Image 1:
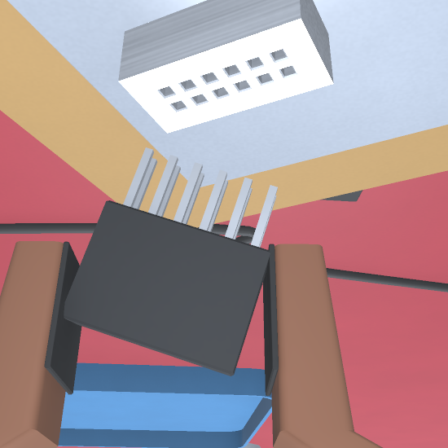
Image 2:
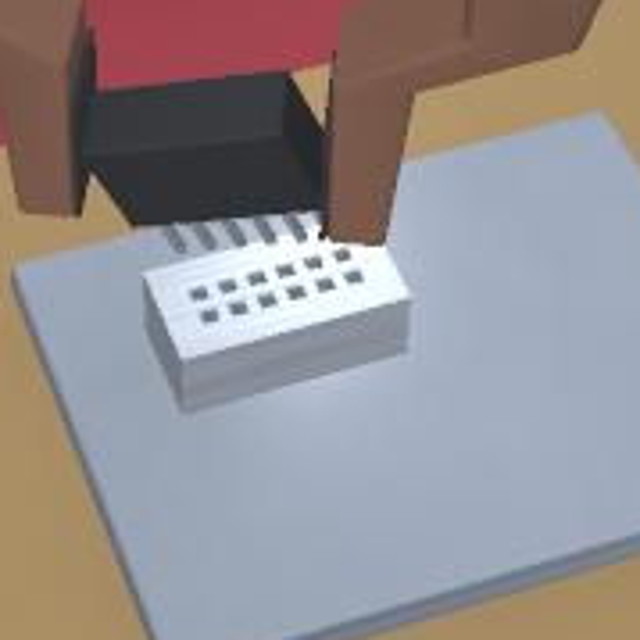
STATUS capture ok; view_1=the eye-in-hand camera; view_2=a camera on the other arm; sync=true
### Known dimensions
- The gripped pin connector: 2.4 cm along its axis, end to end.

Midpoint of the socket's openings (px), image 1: [226, 82]
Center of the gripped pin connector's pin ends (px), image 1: [211, 173]
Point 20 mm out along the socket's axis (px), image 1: [224, 203]
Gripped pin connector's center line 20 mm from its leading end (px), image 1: [161, 313]
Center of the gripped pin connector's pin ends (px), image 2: [258, 228]
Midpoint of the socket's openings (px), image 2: [276, 284]
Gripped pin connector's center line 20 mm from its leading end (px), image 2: [197, 134]
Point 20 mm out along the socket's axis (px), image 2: [278, 164]
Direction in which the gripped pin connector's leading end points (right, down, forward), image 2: [0.36, 0.58, 0.73]
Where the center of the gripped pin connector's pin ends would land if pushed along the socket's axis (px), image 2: [257, 306]
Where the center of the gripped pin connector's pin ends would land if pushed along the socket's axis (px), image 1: [213, 98]

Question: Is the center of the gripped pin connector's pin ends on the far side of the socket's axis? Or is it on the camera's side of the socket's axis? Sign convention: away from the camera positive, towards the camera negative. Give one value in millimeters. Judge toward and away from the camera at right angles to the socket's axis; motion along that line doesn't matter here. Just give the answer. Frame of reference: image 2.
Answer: -3

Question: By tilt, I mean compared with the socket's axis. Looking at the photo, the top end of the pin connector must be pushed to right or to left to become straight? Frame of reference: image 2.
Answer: right

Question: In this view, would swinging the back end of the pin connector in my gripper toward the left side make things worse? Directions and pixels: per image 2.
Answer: Yes

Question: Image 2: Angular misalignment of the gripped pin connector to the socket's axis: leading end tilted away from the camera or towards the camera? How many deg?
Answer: Away, 11.5 deg

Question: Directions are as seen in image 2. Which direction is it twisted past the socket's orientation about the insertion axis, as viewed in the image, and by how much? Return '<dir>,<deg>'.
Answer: clockwise,26.6

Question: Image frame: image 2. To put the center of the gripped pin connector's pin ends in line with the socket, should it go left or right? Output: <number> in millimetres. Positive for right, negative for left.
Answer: +2

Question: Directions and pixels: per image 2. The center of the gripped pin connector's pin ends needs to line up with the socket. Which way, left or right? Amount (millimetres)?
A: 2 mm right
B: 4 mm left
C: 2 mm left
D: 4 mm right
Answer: A

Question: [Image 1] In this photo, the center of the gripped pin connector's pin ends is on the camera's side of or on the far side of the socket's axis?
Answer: Far side

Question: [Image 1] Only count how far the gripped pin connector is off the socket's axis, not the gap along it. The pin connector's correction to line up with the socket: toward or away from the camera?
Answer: Toward
